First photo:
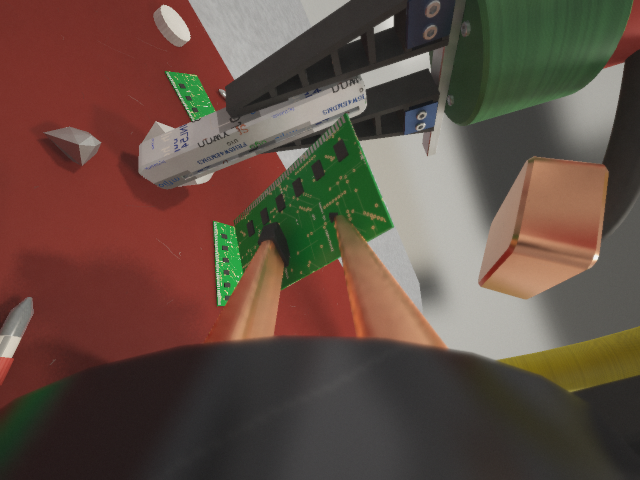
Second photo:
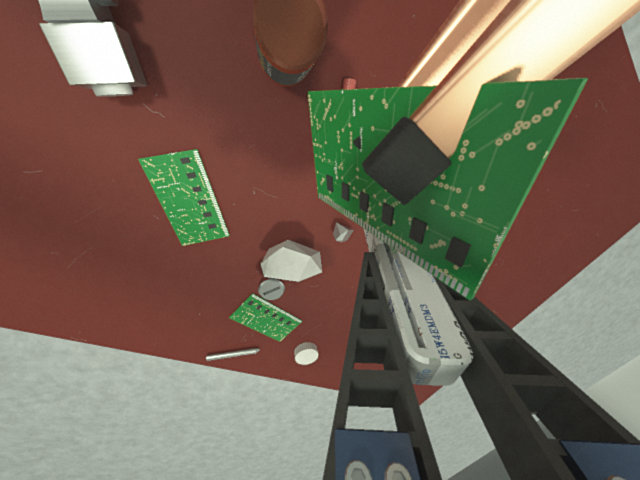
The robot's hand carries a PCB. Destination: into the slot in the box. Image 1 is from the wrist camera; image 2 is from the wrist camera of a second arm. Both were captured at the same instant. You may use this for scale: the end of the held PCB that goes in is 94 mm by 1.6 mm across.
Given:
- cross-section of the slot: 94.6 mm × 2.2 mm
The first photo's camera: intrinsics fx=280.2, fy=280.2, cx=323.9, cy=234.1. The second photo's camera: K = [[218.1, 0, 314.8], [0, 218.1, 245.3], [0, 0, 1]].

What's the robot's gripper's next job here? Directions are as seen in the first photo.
Tilt the PCB's rear end 3° nearer to the camera, pivoting on its leading end. Turn it 32° clockwise, as seen from its rear end. Move the PCB 2.3 mm to the left and 10.7 mm nearer to the camera. Then slide it straight in.

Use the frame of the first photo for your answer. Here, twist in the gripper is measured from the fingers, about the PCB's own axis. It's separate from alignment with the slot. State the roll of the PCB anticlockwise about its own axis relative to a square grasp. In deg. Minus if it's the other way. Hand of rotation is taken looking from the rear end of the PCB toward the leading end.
32
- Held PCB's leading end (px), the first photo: (279, 177)
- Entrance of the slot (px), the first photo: (267, 144)
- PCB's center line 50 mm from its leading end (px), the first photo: (304, 268)
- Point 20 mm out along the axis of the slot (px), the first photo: (275, 176)
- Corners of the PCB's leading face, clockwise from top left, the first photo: (235, 218), (341, 116), (343, 117), (237, 218)
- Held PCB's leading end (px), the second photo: (369, 231)
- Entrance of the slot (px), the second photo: (389, 253)
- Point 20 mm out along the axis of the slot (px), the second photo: (397, 217)
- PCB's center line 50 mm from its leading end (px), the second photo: (377, 102)
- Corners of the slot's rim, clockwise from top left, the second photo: (372, 209), (375, 209), (424, 341), (417, 341)
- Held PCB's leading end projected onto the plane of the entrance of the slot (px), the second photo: (366, 252)
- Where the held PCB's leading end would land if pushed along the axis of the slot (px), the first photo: (275, 158)
